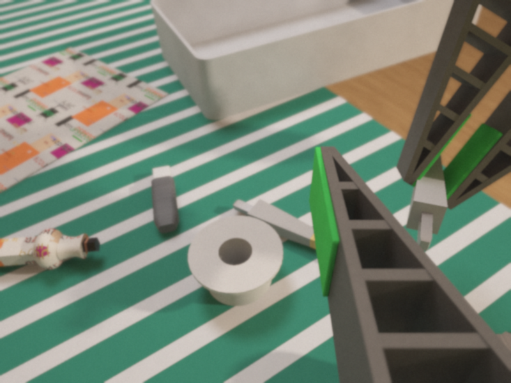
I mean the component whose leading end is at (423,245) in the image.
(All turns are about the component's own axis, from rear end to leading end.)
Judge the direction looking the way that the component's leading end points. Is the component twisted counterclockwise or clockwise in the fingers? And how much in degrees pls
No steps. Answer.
26° clockwise
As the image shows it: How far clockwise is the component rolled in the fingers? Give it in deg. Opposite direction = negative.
-26
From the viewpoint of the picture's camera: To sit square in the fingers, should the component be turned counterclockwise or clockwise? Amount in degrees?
26° clockwise
